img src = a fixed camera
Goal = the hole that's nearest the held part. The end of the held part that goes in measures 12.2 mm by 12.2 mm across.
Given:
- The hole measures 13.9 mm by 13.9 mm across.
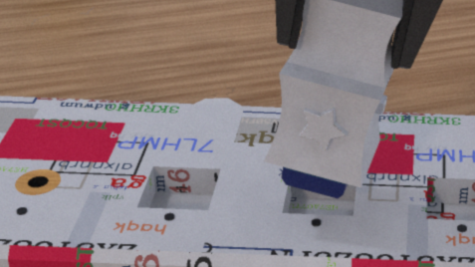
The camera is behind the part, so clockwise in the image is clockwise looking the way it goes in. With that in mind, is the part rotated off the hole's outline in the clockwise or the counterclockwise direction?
It's rotated off in the clockwise direction.

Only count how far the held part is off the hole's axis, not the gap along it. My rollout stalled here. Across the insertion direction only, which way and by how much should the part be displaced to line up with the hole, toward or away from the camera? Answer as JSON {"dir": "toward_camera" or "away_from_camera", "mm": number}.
{"dir": "away_from_camera", "mm": 5.2}

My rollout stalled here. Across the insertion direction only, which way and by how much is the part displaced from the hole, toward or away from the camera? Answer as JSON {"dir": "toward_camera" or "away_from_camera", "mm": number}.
{"dir": "toward_camera", "mm": 5.2}

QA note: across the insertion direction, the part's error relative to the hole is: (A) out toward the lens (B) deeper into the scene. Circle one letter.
A

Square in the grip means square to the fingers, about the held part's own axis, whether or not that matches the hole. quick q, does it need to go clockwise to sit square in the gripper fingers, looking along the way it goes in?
no

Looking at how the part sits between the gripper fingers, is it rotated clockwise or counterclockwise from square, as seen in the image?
Clockwise

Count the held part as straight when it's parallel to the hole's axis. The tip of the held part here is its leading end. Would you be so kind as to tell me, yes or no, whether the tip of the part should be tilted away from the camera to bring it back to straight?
Yes

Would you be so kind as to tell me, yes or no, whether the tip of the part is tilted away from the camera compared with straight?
No

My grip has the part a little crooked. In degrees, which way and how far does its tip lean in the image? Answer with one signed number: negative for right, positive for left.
10°

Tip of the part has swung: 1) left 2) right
1

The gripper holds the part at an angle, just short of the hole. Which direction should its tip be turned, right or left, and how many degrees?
Right, 10 degrees
